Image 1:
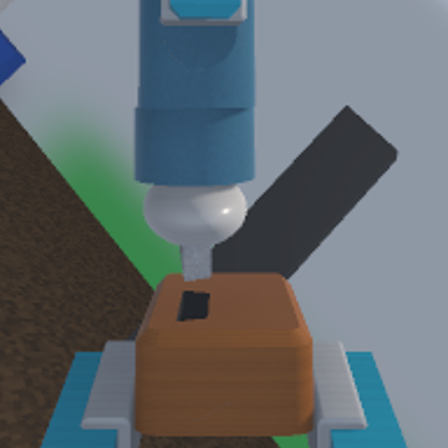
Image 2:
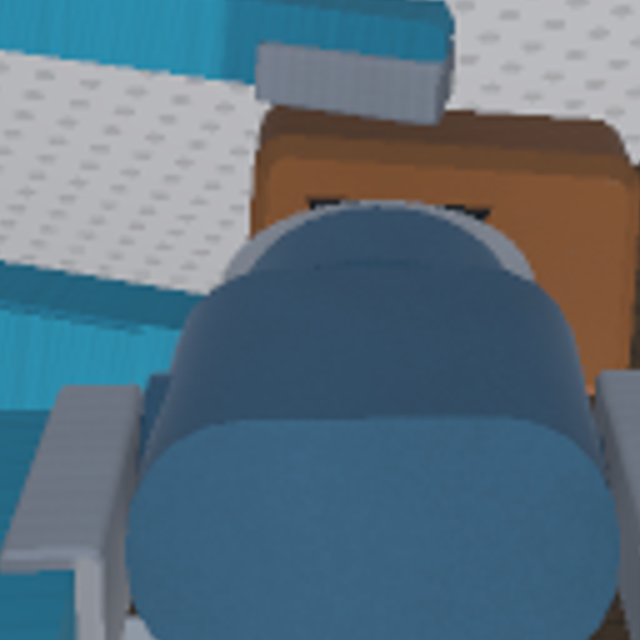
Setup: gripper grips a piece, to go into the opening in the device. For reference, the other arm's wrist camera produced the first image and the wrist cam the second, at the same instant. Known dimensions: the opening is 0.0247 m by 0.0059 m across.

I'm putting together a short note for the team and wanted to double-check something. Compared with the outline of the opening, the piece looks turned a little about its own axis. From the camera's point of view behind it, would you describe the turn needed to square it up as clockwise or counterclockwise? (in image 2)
Clockwise
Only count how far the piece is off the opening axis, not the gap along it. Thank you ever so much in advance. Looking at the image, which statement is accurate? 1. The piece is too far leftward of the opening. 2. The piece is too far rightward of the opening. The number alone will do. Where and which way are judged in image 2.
1
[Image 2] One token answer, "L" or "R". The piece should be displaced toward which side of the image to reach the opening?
R
